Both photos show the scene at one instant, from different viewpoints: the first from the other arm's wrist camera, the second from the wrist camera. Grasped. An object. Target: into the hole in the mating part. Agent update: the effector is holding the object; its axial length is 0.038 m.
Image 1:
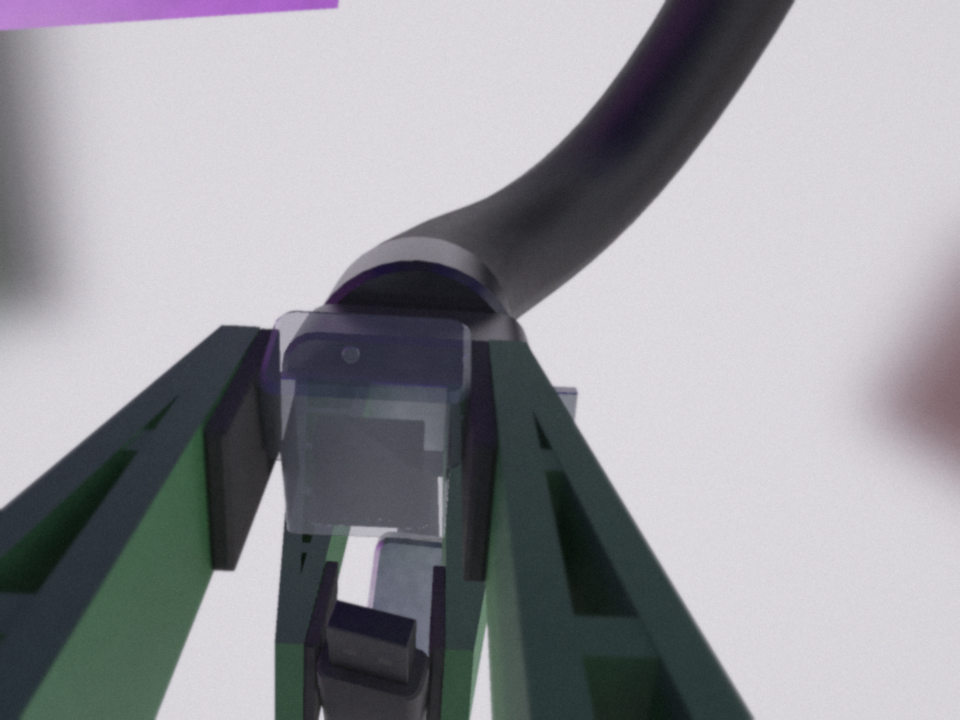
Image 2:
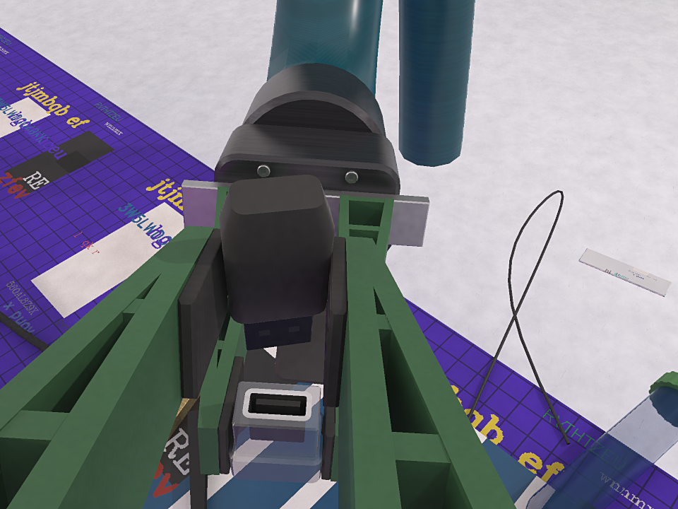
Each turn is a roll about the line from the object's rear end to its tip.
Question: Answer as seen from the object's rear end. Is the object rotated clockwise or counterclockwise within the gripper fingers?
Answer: counterclockwise

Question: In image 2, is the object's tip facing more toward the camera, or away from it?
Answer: away
